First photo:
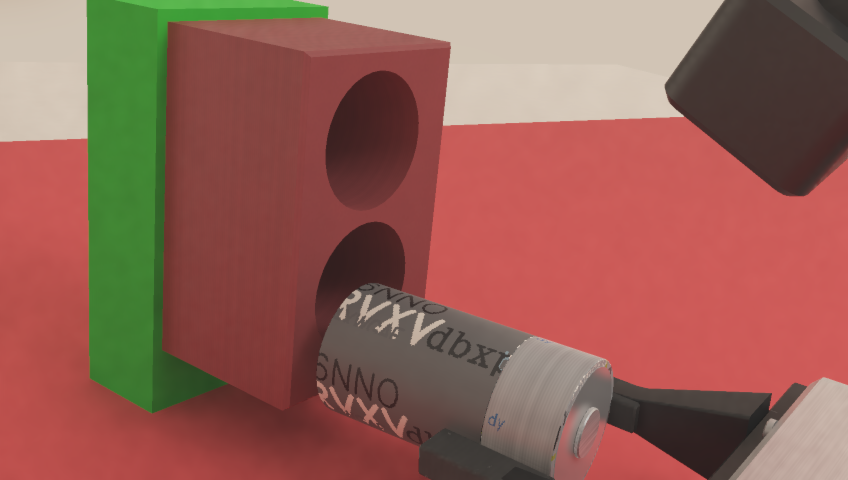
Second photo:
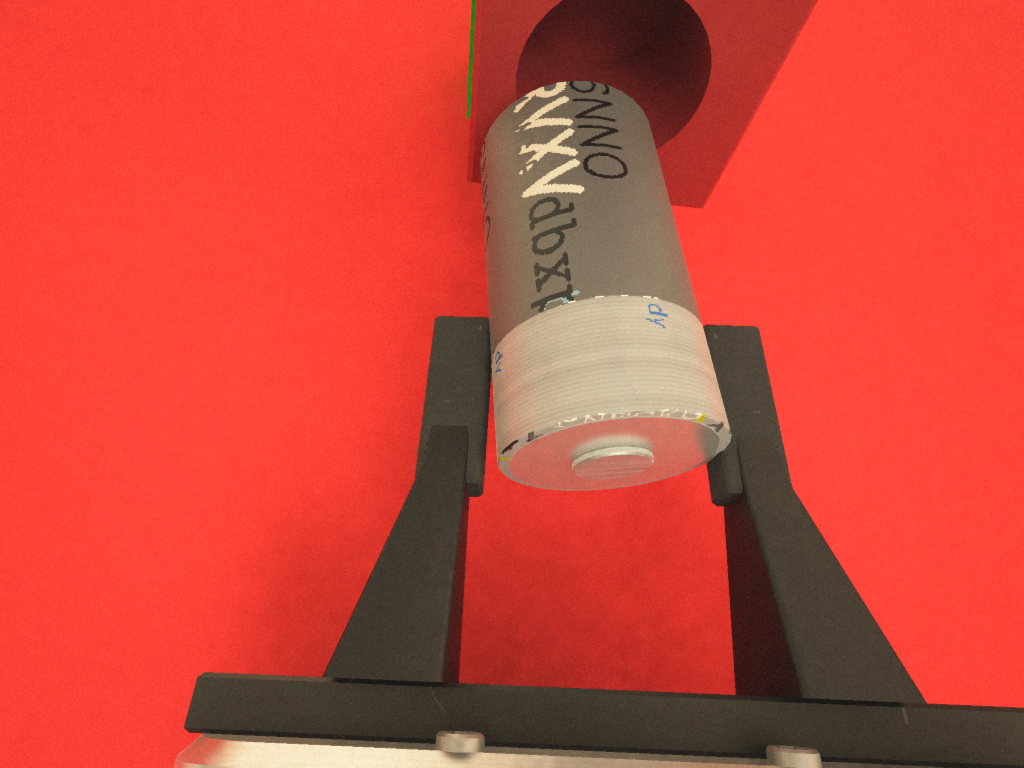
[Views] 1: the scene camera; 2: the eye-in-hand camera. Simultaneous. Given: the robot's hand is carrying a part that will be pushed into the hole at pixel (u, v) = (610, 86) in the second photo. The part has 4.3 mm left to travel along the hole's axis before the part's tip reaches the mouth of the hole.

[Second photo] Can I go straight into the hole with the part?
No. Swing the part's back end 6° left and 2° to the near side, pivoting on its tip. Shift the part 8.9 mm right and 11.1 mm to the near side. Then slide it straight in.
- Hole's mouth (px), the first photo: (362, 287)
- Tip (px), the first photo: (356, 346)
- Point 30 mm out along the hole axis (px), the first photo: (459, 324)
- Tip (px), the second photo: (565, 159)
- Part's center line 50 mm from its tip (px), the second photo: (601, 390)
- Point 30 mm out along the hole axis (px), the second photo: (620, 209)
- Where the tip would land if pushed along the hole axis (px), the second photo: (565, 144)
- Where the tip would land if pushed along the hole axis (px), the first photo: (343, 341)
